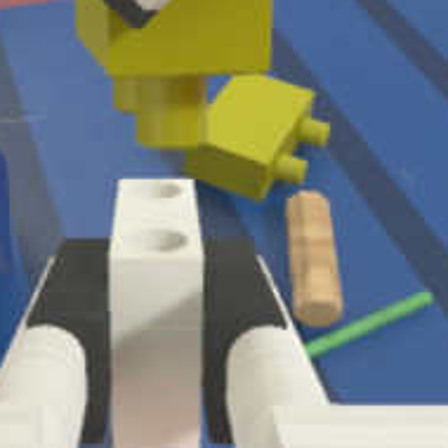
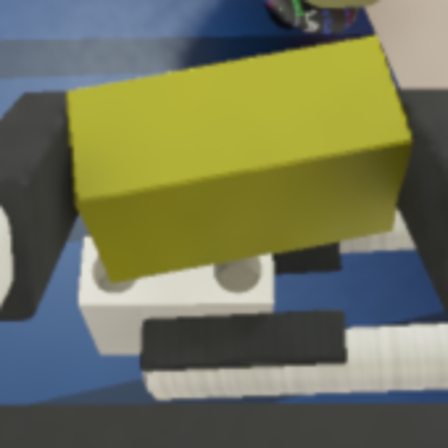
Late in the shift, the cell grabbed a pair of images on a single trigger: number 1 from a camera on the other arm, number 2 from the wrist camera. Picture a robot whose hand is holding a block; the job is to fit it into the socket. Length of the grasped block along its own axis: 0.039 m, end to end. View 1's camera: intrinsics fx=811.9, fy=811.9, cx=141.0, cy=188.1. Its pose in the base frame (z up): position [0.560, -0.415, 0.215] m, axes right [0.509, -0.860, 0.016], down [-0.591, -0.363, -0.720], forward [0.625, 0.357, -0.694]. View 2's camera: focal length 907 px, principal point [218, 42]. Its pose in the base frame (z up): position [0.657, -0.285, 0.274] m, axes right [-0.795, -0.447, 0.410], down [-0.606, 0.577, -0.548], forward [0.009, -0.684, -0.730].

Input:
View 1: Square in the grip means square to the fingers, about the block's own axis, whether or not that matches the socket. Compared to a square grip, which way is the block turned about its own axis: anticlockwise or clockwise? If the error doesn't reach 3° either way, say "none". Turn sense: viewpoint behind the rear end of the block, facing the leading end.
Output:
Anticlockwise
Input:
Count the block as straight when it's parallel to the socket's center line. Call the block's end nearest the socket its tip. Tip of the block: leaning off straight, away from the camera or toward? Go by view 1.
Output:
Toward
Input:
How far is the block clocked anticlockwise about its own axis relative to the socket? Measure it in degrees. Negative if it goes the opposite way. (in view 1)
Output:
10
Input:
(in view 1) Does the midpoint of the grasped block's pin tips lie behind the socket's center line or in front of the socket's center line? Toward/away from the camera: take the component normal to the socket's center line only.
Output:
In front
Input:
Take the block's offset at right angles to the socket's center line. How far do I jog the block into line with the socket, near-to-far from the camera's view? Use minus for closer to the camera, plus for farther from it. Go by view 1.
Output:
+12.7 mm
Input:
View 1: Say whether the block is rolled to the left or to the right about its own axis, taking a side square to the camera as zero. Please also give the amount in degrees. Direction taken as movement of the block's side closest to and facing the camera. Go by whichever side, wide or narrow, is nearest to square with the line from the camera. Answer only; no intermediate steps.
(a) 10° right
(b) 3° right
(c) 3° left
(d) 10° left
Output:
a
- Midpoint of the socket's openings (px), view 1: [156, 213]
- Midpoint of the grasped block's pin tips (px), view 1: [155, 124]
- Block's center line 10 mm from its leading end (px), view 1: [155, 50]
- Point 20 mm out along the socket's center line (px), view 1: [156, 87]
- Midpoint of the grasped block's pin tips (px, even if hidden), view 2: [244, 231]
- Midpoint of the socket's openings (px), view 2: [176, 269]
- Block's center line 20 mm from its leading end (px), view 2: [239, 179]
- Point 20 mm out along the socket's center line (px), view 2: [169, 225]
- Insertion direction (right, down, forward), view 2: [0.02, 0.58, 0.82]
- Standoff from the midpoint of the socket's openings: 17.4 mm
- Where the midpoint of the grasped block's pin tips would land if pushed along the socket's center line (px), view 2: [244, 269]
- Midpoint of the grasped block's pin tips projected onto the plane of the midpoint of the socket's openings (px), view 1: [155, 243]
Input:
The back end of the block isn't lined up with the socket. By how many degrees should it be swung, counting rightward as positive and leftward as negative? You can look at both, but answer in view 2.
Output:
+2°
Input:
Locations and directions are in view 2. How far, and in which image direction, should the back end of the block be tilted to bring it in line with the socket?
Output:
2° to the right
